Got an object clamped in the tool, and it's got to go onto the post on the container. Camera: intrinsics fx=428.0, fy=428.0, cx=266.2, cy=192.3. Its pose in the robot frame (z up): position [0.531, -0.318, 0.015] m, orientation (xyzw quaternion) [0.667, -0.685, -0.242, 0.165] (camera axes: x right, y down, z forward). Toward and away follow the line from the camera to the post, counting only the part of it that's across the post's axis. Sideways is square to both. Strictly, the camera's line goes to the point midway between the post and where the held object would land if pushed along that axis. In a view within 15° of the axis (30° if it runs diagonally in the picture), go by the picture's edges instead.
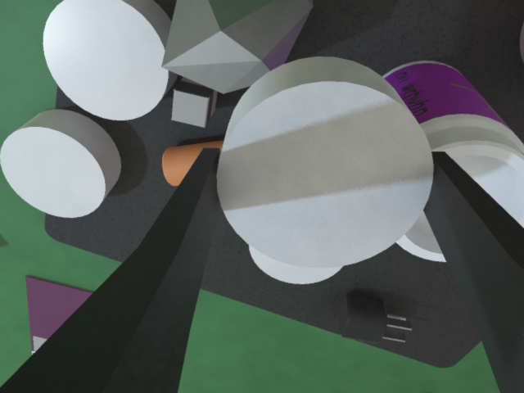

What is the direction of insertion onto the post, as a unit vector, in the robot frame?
[0.00, 0.00, -1.00]
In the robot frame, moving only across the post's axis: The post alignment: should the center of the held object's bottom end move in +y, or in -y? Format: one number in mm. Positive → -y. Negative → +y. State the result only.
51.8
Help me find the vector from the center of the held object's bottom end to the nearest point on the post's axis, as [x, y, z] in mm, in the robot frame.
[-28.9, -51.8, 0.0]
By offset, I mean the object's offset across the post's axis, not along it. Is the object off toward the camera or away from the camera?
toward the camera
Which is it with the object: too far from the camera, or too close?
Too close to the camera, 44.0 mm.
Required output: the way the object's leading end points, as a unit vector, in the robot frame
[-0.03, 0.07, -1.00]
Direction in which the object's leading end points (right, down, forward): [0.03, -0.52, 0.85]
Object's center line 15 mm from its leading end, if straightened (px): (317, 173)
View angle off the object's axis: 26.2°
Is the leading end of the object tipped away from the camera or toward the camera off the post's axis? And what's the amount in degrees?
0.5° away
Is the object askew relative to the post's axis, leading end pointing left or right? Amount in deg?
4.3° left
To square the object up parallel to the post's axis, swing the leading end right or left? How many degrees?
4.3° right
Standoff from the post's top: 8.6 mm
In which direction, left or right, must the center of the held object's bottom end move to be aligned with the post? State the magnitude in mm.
39.9 mm right
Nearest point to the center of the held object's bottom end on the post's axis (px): (467, 223)
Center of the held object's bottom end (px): (317, 149)
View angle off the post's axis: 39.2°
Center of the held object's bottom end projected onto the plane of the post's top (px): (317, 137)
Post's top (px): (460, 208)
